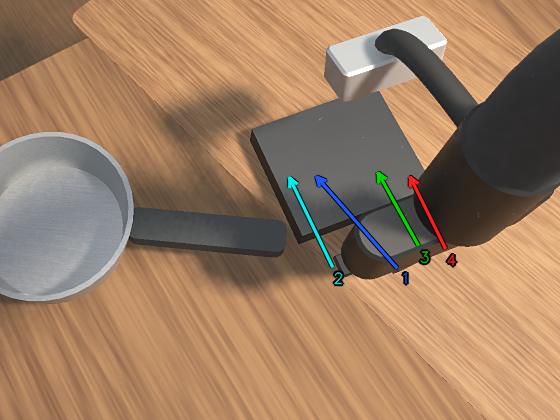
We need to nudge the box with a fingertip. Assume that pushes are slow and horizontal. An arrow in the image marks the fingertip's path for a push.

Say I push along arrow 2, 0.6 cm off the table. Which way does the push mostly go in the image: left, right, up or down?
up

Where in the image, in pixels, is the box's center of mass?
(338, 162)

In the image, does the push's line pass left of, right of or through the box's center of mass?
Left of it

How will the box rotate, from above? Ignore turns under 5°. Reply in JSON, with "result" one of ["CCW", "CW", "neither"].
{"result": "CW"}
